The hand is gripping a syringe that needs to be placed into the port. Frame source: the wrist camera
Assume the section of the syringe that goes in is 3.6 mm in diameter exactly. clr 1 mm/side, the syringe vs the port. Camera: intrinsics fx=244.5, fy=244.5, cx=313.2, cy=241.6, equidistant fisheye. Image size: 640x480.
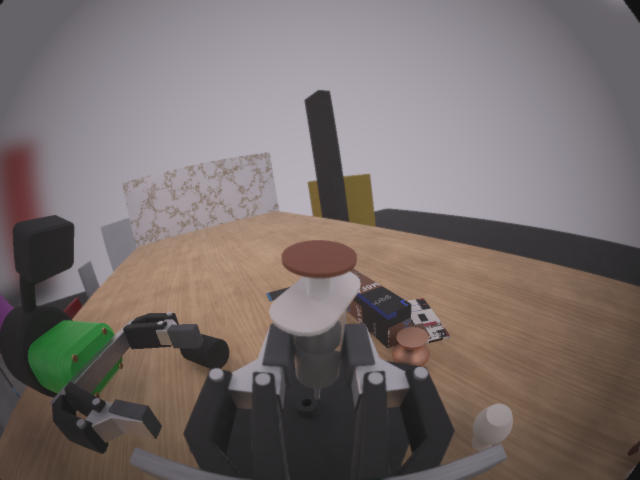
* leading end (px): (317, 397)
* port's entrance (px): (306, 402)
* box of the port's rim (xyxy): [301, 398, 311, 406]
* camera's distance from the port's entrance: 13.9 cm
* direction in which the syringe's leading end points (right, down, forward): [0.00, 0.92, 0.39]
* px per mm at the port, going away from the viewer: 1.4
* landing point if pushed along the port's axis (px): (318, 402)

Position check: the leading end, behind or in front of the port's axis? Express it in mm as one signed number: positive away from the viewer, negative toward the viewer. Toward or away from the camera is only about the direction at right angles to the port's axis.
-2

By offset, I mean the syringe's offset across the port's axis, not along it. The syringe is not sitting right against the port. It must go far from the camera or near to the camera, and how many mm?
Far from the camera, by 2 mm.

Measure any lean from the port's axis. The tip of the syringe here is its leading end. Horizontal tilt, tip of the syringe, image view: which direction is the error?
Left

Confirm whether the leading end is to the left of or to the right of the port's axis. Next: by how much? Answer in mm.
6 mm right

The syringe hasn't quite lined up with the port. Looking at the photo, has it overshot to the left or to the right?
It has overshot to the right.

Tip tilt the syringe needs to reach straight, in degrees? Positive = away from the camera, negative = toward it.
-9°

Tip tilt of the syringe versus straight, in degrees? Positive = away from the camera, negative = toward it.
+9°
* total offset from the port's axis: 6 mm
